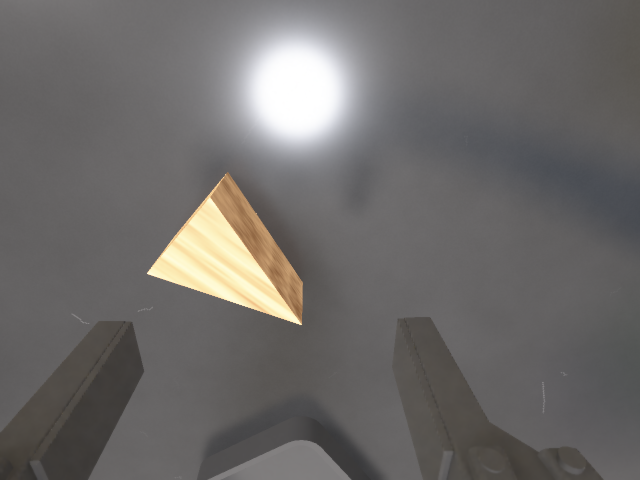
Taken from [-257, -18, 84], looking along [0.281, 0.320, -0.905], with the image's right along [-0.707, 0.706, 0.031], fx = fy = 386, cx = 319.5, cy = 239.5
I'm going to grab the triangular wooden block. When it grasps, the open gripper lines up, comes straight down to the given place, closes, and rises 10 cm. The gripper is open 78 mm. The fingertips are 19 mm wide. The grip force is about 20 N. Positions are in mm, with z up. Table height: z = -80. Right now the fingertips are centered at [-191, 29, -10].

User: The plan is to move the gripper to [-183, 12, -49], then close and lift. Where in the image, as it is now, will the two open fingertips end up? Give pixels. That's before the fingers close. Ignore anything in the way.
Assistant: [129, 267] and [330, 265]

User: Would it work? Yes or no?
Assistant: Yes

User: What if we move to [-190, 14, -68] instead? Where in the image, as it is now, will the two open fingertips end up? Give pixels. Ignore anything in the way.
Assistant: [160, 237] and [342, 236]

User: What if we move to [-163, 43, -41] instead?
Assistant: [158, 354] and [348, 351]
